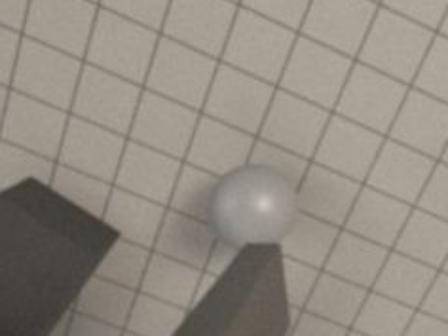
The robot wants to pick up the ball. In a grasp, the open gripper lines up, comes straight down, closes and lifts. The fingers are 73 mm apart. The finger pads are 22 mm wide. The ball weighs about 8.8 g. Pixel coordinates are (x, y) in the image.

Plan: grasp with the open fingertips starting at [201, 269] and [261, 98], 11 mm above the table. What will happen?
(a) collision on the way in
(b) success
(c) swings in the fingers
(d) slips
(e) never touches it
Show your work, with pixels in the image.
Way in: clear.
The fingers overlap it by 19 mm from their tips.
Width at the pads: 29 mm
Once gripped, the pads press on it head-on.
Weight: about 8.8 g
Center of mass: [254, 207], 8 mm horizontally from the middle of where it's gripped
The pads can hold that.
Answer: b
